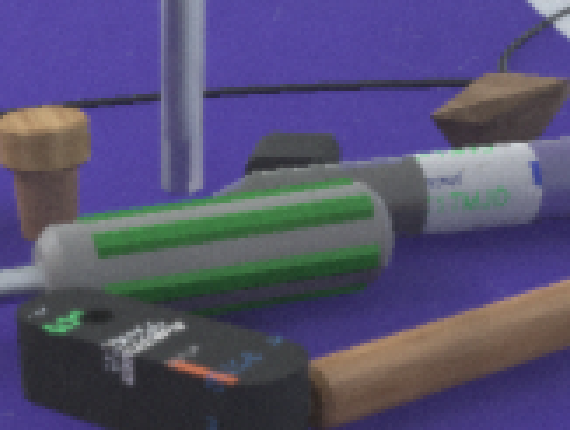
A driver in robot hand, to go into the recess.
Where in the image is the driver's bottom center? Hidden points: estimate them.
[181, 189]

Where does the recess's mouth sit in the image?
[97, 316]

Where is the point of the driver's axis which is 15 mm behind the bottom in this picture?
[182, 106]

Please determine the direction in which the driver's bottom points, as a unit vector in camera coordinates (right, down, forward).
[0.04, 0.88, 0.47]

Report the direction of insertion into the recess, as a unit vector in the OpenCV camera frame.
[0.07, 0.89, 0.45]

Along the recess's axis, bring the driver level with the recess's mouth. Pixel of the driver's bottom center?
[184, 310]

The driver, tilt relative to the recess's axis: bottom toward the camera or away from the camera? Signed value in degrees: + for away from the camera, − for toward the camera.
1.3

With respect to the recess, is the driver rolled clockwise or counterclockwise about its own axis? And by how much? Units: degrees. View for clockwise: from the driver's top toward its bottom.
Hard to tell from this view: probably between 10.0° clockwise and 30.0° counterclockwise. I'd look again from closer, or from another side.

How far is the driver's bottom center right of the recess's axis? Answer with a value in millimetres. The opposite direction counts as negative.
16.2

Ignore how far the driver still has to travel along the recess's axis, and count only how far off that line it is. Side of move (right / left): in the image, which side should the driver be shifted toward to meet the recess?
Left
